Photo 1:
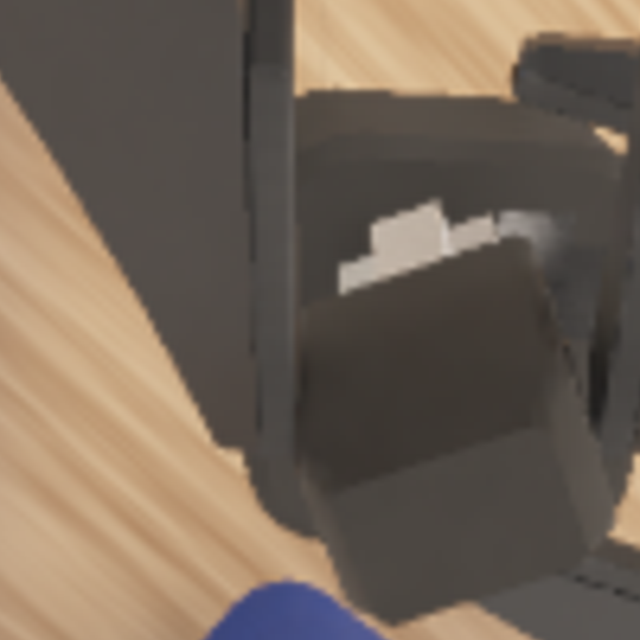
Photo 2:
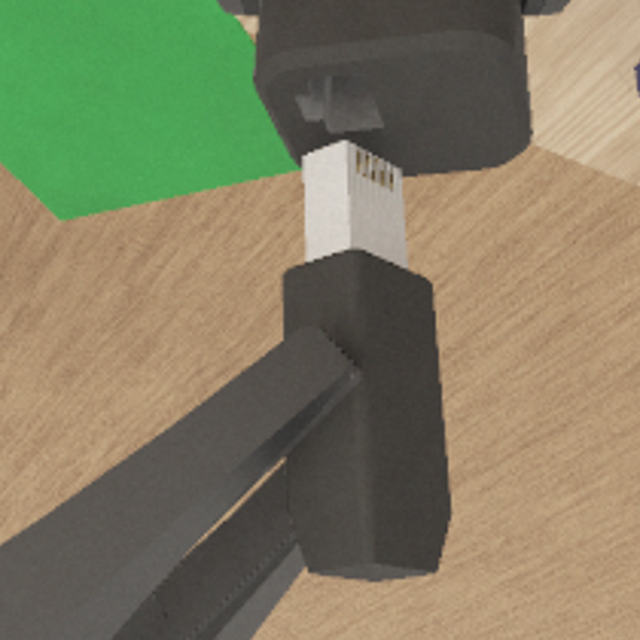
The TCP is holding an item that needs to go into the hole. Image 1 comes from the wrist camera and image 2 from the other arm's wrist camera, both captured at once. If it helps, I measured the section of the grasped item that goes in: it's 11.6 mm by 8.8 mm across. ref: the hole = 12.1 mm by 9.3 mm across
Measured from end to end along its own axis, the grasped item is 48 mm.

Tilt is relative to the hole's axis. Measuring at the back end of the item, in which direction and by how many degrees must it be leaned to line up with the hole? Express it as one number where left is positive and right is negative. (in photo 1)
-6°
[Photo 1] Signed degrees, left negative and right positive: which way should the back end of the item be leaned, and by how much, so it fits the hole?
+6°
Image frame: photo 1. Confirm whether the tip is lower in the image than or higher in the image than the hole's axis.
Higher
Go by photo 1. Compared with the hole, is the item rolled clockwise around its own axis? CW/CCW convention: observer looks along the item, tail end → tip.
No
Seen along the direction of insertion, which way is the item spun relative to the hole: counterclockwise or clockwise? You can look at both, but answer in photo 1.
It's spun counterclockwise.
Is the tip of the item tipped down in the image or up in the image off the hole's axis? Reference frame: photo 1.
Up
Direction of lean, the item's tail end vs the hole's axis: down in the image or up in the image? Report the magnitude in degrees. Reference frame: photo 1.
2° down
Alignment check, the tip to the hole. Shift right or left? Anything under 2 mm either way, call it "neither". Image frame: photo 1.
Right
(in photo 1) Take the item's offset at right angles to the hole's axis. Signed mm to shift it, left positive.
-8.1 mm
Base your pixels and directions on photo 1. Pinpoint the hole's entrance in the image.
(530, 289)
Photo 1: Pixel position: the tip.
(428, 281)
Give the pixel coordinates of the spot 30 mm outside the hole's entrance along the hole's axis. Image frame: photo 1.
(618, 409)
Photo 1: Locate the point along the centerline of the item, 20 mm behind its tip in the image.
(440, 368)
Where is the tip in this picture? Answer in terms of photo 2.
(352, 161)
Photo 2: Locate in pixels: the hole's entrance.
(345, 104)
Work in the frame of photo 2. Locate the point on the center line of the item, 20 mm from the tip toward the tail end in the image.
(360, 315)
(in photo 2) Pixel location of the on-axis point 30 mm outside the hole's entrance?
(339, 337)
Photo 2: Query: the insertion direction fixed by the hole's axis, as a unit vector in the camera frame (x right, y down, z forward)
[0.03, -0.81, 0.58]
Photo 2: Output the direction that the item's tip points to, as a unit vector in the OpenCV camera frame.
[-0.04, -0.86, 0.50]
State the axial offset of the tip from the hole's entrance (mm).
3.1
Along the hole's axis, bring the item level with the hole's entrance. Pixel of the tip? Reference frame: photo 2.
(353, 140)
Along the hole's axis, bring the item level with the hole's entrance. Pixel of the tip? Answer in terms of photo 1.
(422, 271)
